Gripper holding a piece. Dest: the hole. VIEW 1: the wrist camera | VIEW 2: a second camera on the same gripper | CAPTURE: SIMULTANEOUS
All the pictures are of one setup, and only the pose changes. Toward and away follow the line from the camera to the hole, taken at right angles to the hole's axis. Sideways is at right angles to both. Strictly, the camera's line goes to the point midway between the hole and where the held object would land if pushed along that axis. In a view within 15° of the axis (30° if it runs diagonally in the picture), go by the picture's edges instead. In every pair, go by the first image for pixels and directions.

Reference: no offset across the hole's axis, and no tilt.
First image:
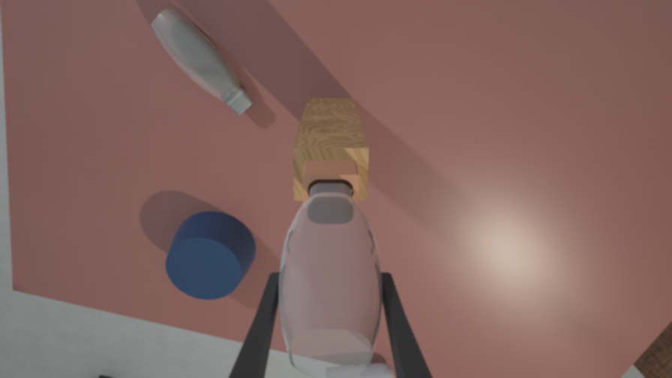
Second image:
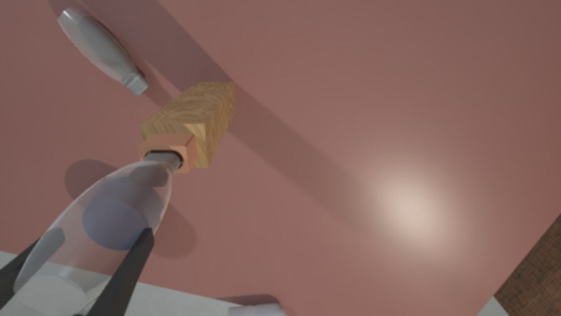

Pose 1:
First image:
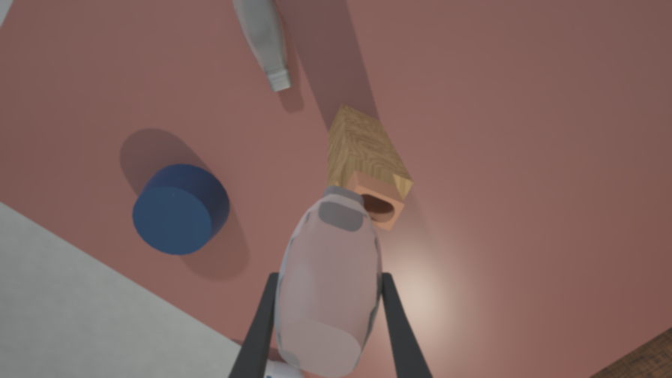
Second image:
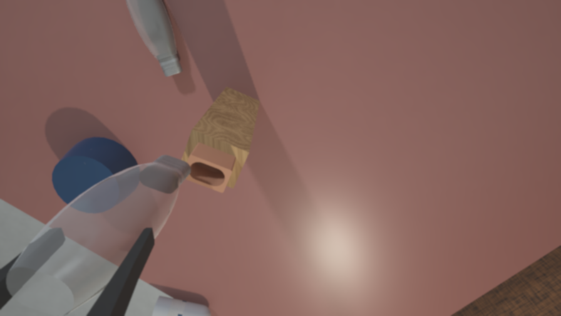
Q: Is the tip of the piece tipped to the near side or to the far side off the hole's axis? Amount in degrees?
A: Far side, 3°
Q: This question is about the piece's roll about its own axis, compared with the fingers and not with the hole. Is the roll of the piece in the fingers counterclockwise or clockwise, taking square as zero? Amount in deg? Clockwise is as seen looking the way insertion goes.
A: Clockwise, 20°
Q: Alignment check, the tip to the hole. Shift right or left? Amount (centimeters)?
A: Right, 1.00 cm
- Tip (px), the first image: [343, 197]
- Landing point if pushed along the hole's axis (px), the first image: [343, 191]
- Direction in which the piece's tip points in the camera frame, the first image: [0.10, -0.36, 0.93]

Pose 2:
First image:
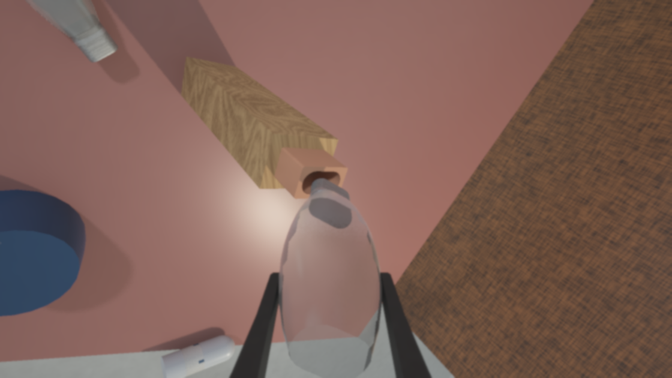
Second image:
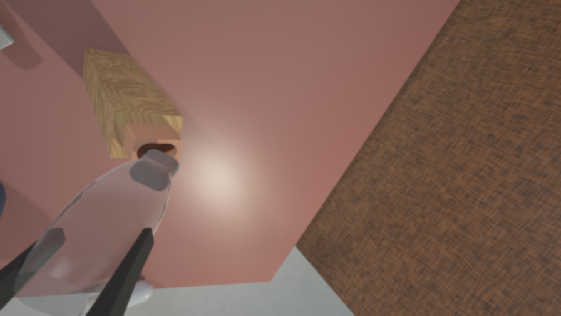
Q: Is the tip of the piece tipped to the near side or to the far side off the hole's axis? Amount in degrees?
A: Far side, 31°
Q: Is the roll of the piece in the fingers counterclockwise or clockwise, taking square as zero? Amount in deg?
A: Clockwise, 31°
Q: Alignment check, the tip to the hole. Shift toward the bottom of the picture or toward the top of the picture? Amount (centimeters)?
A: Up, 0.04 cm
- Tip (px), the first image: [330, 192]
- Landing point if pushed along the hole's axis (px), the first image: [323, 186]
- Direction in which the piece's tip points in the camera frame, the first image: [0.00, -0.40, 0.92]

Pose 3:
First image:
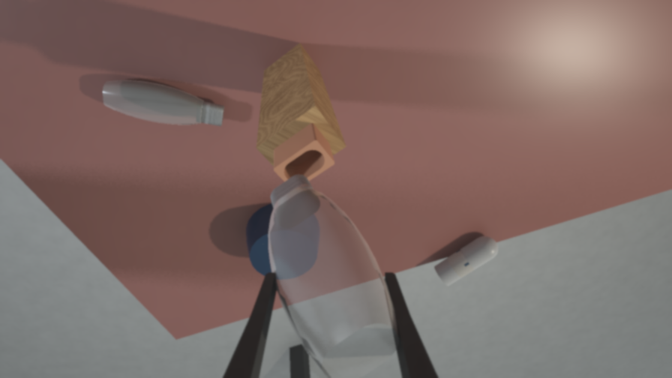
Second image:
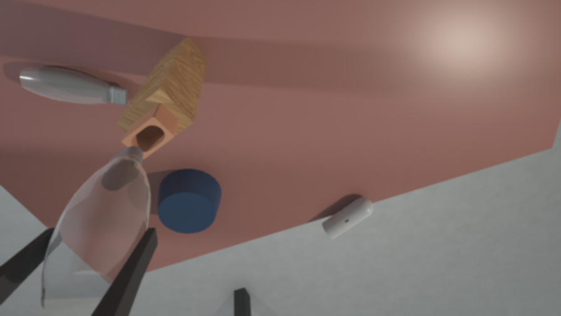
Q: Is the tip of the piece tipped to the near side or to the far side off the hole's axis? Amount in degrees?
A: Far side, 7°
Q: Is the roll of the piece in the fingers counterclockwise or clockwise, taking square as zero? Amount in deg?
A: Counterclockwise, 31°
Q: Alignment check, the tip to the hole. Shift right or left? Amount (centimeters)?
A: Right, 0.59 cm
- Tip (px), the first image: [289, 189]
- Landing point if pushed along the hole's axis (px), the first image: [288, 170]
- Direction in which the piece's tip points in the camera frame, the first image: [-0.28, -0.42, 0.86]
